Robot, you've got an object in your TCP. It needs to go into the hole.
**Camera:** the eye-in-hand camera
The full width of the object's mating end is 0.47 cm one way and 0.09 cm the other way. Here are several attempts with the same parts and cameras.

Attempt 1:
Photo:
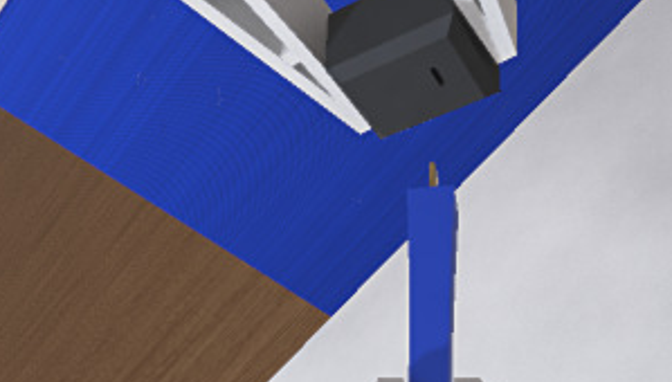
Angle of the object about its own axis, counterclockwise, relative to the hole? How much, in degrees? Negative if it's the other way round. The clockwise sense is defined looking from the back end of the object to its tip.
-20

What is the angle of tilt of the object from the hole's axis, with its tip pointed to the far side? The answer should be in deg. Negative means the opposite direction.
-2

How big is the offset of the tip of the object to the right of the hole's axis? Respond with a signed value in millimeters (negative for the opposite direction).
-1

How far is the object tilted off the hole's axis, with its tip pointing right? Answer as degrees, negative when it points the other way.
+1

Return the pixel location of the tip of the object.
(433, 170)

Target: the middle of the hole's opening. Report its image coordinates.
(437, 76)

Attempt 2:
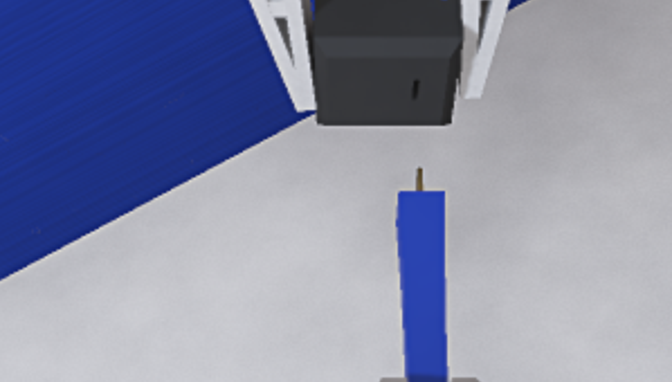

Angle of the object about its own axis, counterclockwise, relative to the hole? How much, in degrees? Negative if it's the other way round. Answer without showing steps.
0

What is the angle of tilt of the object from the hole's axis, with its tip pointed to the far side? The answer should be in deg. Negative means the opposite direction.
0

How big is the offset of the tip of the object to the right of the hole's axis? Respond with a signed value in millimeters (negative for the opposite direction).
0

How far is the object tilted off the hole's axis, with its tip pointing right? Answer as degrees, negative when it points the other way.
0

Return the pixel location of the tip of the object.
(418, 176)

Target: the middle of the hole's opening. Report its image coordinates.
(415, 89)

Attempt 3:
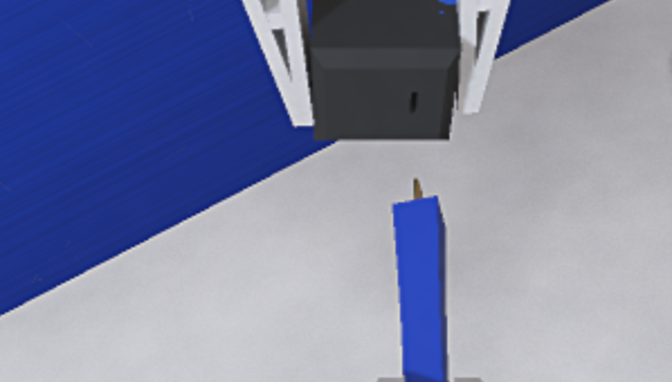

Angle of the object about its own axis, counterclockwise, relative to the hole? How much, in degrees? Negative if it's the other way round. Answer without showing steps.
+16

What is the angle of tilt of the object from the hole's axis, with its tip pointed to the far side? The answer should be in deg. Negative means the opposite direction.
0

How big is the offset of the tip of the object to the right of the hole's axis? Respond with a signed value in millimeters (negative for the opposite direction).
0

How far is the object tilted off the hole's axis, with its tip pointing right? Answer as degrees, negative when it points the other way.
0

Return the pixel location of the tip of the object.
(418, 187)

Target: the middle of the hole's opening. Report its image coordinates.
(413, 102)

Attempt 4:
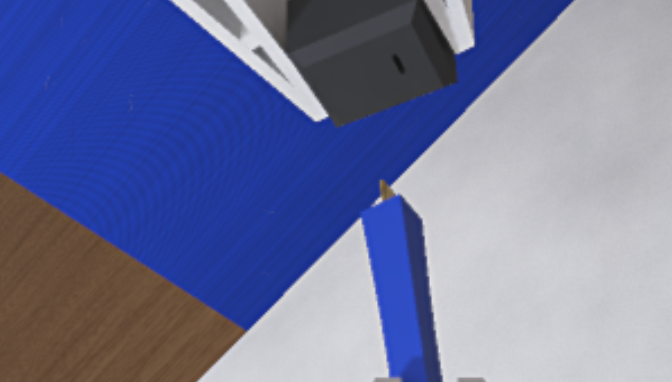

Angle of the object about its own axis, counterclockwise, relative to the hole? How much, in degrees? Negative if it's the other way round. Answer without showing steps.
+5

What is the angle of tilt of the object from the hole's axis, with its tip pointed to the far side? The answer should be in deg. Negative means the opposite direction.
+2

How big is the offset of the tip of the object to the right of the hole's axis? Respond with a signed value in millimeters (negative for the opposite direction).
-3

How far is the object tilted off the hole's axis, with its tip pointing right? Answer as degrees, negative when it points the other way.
-4

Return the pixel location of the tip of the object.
(387, 187)

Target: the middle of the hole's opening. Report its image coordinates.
(398, 64)

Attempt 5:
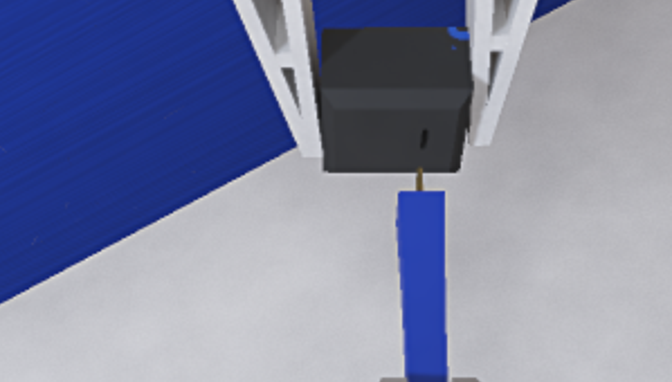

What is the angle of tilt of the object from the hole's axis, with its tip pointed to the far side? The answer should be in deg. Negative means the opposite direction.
0

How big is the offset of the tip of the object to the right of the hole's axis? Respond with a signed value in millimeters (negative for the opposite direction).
-1

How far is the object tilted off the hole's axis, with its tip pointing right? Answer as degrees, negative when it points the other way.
0

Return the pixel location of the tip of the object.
(418, 176)

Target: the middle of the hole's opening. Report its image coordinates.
(424, 139)
